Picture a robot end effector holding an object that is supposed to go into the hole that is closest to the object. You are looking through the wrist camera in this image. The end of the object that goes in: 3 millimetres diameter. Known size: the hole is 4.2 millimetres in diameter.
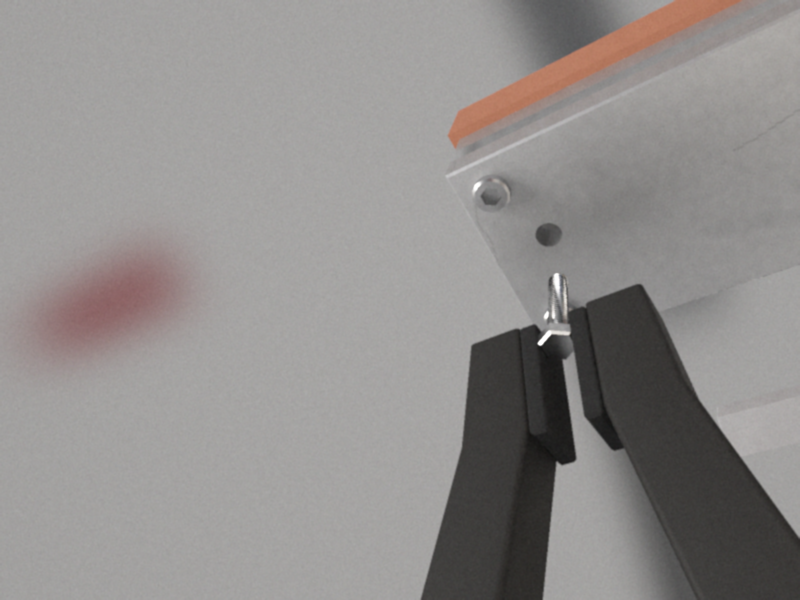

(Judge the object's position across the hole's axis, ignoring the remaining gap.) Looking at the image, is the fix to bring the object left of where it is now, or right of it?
The fix is to bring it left.
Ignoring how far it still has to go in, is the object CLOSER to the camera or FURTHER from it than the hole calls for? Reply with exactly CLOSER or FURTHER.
FURTHER
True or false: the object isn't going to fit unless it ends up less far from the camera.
True
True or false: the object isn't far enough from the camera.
False
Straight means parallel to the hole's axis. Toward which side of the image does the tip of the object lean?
Left
